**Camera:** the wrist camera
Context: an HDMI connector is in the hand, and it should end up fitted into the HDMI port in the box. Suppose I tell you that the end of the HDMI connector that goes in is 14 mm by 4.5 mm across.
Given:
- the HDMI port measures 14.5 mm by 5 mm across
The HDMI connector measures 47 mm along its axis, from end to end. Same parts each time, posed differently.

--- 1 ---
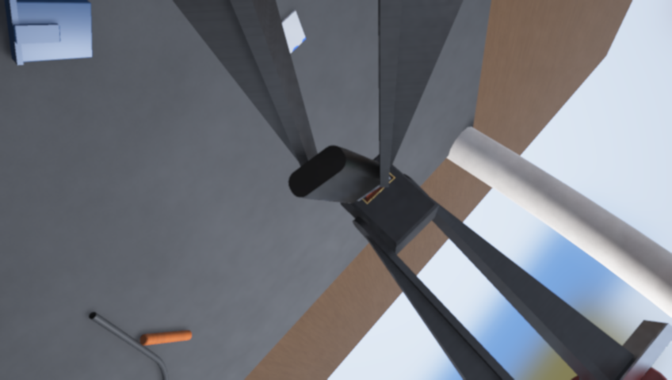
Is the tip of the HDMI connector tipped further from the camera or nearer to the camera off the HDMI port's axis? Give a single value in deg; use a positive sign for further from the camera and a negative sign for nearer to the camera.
17
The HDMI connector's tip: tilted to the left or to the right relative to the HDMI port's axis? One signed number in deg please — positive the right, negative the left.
18
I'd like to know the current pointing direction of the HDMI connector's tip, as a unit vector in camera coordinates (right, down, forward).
[0.39, 0.06, 0.92]
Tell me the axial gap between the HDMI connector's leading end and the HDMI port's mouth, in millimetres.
13

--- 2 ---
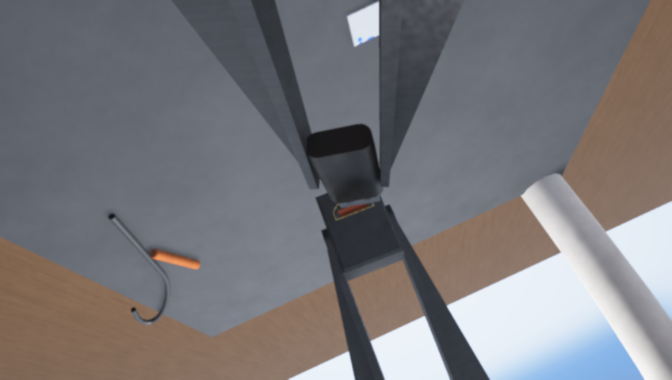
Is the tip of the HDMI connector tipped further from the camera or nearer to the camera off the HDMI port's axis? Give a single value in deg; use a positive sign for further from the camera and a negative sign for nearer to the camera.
0
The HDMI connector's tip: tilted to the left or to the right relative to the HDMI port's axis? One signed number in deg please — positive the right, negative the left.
2
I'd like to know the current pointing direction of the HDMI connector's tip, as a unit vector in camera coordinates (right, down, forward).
[0.17, 0.34, 0.92]
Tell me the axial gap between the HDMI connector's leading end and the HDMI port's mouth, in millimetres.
7

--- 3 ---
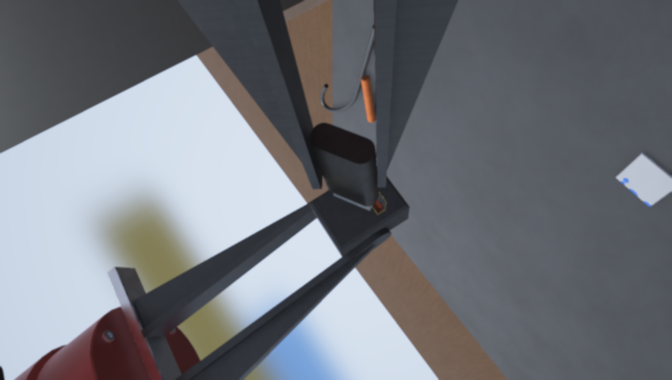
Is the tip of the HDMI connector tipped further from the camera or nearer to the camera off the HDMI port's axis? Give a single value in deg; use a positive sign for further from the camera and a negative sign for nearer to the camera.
2
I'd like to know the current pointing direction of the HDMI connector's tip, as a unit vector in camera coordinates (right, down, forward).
[0.11, 0.32, 0.94]
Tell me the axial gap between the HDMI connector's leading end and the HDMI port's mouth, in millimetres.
12

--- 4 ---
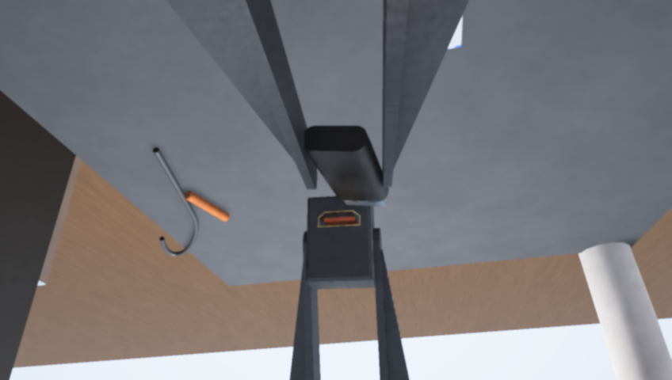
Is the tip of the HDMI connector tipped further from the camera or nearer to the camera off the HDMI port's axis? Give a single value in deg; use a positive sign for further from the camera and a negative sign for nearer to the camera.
-2
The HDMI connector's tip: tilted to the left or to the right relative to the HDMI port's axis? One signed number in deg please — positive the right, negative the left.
5
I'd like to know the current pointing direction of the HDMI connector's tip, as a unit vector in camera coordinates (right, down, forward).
[0.25, 0.37, 0.89]
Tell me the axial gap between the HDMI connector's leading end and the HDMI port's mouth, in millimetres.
2

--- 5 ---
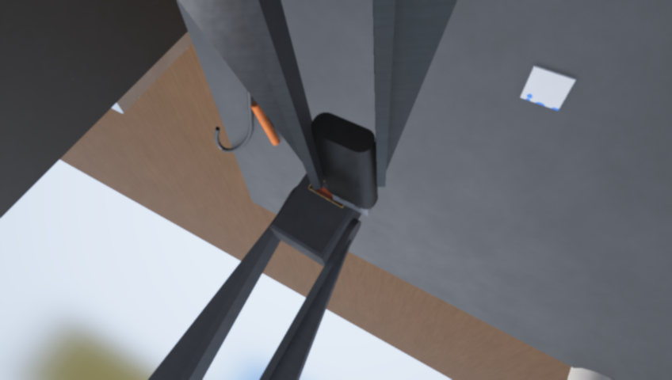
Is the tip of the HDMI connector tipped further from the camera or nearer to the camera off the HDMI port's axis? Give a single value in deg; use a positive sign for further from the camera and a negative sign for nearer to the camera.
-3
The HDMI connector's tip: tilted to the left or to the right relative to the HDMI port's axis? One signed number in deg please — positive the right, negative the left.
0
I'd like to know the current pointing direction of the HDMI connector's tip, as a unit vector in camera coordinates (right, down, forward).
[0.10, 0.43, 0.90]
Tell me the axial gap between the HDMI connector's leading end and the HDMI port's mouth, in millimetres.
2

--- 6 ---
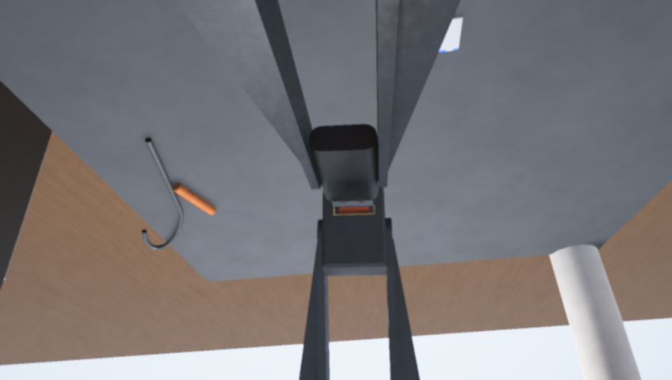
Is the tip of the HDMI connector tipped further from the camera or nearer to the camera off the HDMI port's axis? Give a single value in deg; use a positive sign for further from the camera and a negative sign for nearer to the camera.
0
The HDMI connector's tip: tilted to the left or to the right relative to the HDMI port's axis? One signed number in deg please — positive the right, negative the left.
0
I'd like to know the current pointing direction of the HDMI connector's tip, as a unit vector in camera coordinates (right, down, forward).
[0.09, 0.37, 0.92]
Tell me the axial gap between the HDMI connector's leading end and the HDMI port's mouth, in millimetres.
7

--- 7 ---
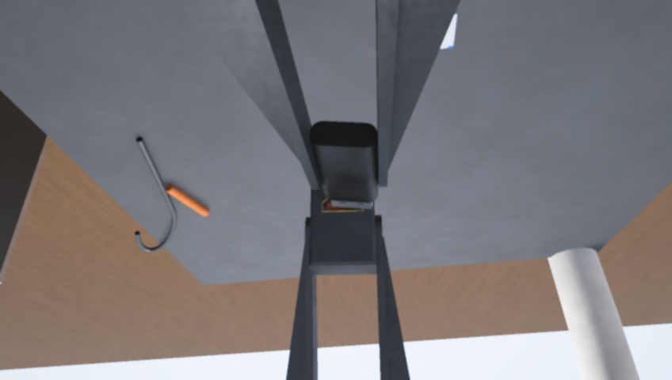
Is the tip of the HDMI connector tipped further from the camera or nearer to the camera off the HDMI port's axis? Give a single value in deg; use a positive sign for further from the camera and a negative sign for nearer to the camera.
-1
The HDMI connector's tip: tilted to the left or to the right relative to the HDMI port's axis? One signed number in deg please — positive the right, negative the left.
0
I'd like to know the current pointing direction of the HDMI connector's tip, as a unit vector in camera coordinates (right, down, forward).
[0.09, 0.41, 0.91]
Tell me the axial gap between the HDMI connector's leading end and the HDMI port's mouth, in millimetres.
2

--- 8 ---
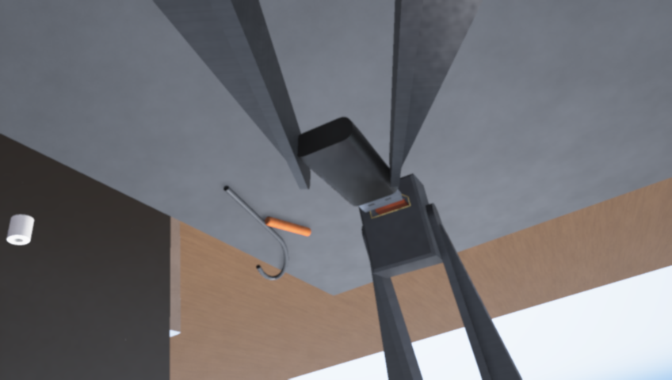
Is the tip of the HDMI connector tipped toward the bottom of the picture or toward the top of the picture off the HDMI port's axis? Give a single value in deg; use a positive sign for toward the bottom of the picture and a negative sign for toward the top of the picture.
6
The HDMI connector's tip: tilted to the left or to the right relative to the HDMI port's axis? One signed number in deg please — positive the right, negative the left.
1
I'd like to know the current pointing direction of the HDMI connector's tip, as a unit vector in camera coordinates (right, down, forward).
[0.44, 0.39, 0.81]
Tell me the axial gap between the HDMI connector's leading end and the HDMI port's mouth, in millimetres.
6
